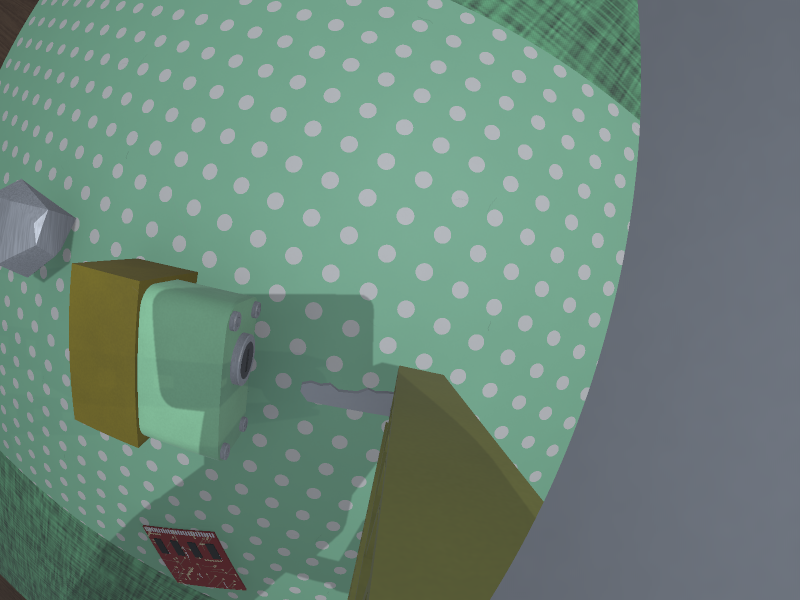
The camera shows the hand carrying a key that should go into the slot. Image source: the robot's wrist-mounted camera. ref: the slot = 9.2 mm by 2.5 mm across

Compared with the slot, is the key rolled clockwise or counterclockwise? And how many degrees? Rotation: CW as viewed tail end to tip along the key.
0 degrees

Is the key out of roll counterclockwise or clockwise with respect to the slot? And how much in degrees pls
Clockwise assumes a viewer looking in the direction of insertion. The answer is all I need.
0 degrees

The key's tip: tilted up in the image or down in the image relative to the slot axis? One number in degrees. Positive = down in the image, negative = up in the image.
0

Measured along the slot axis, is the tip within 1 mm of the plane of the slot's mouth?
No
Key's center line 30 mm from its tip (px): (384, 402)
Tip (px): (301, 386)
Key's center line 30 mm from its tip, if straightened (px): (387, 403)
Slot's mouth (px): (247, 360)
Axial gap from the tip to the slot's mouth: 24.3 mm
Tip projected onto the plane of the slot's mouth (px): (235, 370)

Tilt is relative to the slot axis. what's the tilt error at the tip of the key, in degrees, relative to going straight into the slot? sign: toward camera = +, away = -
+8°
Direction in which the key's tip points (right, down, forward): [-0.94, -0.24, -0.24]

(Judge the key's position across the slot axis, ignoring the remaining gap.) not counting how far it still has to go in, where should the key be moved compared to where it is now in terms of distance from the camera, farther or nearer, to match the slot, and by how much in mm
farther, 13.1 mm

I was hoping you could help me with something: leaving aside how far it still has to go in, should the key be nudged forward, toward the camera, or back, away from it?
back

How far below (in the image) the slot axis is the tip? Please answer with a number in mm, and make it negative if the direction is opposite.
4.8

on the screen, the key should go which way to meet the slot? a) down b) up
b
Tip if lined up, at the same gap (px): (307, 374)
